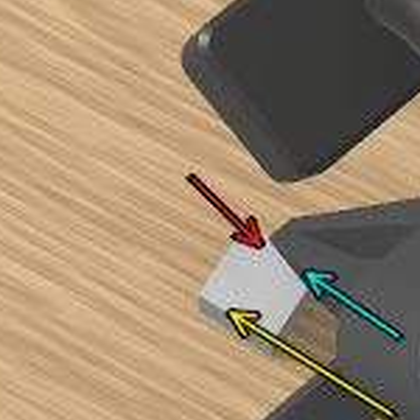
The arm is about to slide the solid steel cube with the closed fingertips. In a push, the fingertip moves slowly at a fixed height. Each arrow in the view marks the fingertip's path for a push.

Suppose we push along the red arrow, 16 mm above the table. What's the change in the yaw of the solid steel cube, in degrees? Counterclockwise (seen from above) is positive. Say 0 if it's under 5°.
-38
